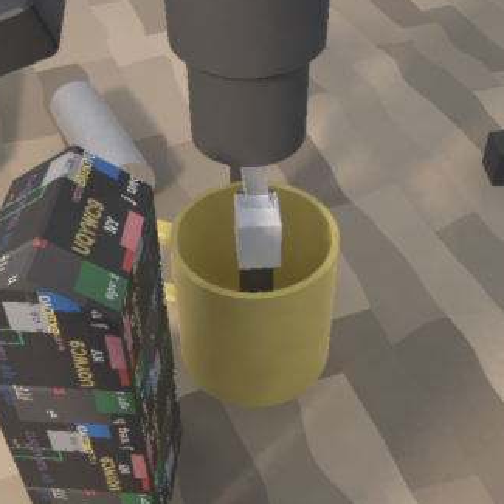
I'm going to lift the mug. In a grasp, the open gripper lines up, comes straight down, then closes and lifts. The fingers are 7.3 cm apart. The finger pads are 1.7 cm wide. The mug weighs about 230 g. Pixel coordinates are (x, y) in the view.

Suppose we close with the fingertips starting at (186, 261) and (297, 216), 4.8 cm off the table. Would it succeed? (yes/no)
no
